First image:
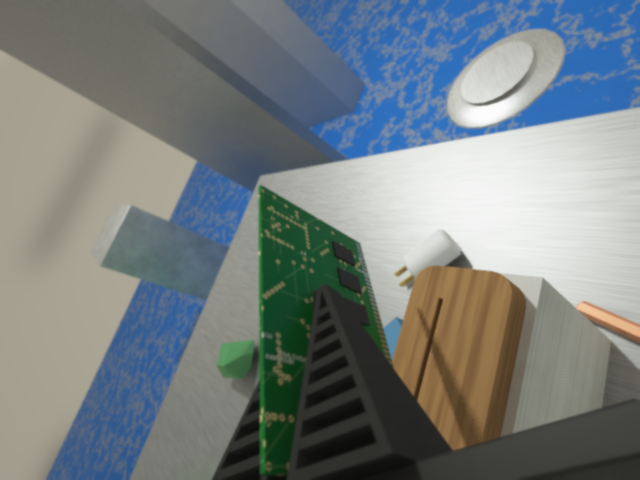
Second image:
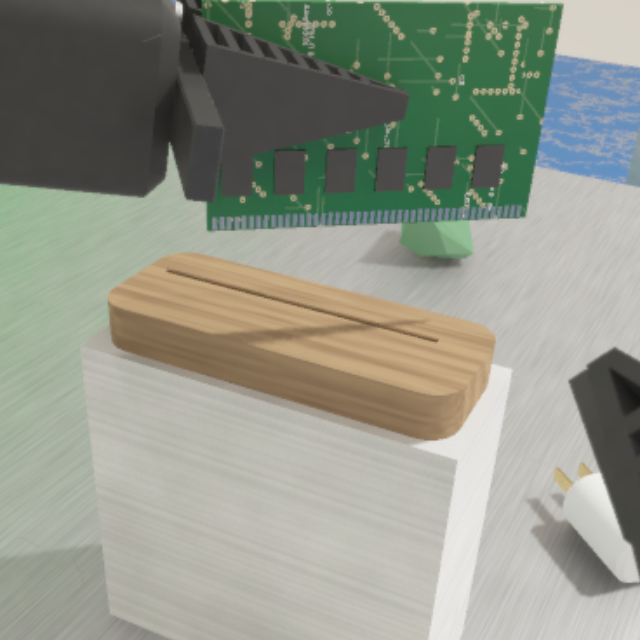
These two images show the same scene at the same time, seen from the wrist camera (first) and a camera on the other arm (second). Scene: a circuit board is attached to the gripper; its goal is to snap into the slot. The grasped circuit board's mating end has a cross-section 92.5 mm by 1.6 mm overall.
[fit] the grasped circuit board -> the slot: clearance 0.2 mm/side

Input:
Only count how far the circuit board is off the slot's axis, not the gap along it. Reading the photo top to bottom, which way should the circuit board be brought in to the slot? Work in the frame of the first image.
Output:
Toward the bottom

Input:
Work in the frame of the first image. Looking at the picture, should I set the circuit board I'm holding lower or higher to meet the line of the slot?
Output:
lower

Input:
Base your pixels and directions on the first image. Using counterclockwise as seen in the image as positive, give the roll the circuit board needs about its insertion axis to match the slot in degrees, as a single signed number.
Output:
-38.1

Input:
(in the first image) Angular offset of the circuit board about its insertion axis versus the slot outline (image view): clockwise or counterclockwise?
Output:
counterclockwise

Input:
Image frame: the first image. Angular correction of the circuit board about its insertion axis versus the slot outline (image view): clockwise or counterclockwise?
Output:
clockwise
